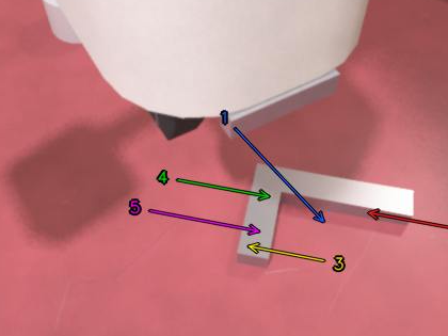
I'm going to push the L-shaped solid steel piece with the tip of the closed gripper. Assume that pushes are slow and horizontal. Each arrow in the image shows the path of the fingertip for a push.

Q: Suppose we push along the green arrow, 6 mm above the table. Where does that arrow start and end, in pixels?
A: From [177, 179] to [268, 196]

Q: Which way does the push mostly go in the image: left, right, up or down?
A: right

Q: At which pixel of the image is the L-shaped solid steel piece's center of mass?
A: [308, 204]

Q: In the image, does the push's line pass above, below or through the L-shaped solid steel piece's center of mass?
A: Through it

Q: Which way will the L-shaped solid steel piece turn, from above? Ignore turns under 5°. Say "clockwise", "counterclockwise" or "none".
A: none
